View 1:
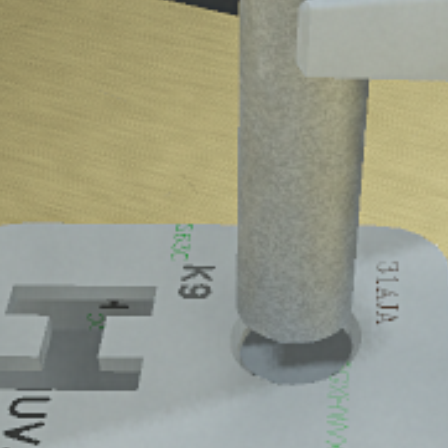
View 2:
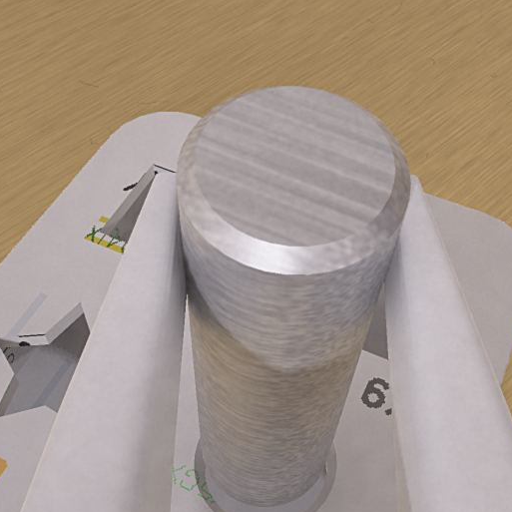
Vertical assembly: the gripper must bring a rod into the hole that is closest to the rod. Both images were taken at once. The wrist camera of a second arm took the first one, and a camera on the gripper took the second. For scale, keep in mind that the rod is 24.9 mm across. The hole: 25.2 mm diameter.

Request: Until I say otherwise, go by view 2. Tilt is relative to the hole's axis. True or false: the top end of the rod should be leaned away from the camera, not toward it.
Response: True
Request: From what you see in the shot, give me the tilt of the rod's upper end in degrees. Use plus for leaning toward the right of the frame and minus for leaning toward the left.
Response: 2°
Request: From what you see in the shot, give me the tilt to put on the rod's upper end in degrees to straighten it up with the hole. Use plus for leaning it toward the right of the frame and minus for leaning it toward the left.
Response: -2°
